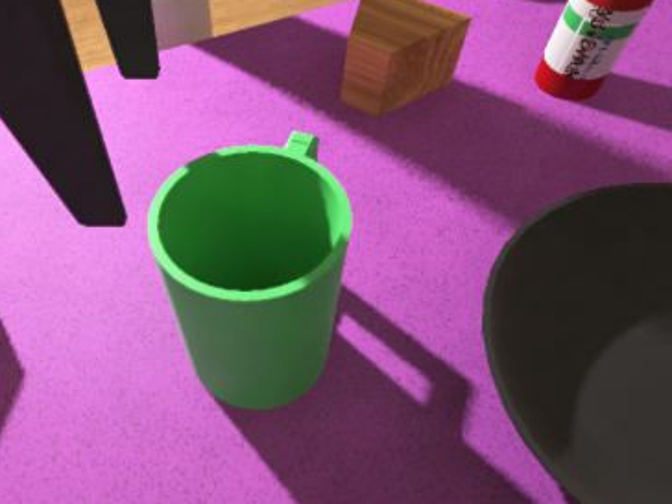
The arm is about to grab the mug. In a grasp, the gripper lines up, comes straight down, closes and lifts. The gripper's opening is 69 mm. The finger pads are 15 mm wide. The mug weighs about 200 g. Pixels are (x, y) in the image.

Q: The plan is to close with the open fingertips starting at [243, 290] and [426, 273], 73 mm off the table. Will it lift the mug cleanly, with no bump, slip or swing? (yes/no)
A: yes
